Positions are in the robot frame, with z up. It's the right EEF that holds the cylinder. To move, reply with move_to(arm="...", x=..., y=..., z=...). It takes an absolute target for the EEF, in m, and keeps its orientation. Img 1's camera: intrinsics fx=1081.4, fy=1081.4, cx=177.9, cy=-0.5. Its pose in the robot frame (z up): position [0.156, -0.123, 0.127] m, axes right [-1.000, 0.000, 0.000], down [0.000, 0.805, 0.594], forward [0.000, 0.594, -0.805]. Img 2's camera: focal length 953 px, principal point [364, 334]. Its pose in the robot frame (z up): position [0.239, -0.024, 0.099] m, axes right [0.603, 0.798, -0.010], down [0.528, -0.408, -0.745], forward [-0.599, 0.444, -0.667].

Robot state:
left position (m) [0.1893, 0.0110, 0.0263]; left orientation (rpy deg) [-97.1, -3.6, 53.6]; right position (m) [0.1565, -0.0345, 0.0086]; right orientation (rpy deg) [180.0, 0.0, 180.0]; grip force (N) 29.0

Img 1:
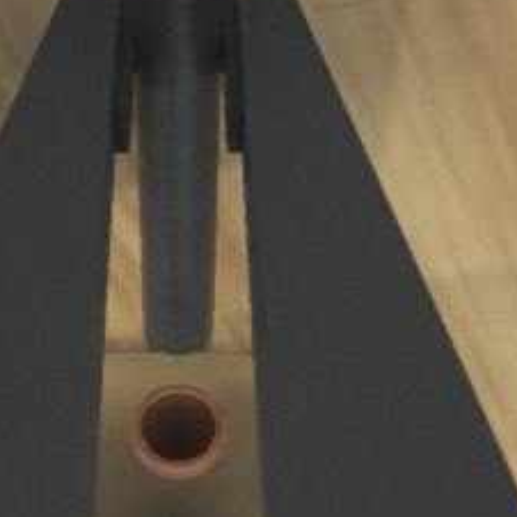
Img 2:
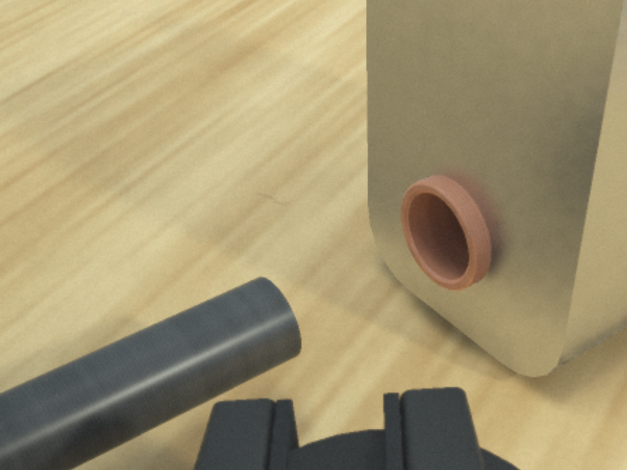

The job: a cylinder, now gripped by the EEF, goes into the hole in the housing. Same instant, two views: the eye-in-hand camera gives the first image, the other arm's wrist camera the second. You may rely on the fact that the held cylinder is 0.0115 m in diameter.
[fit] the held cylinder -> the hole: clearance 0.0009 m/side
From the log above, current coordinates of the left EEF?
[0.1893, 0.0110, 0.0263]
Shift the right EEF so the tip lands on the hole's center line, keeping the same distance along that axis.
move_to(arm="right", x=0.1565, y=-0.0345, z=0.0092)
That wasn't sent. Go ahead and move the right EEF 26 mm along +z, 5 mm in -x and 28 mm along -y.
move_to(arm="right", x=0.1515, y=-0.0625, z=0.0346)
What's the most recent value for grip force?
29.0 N
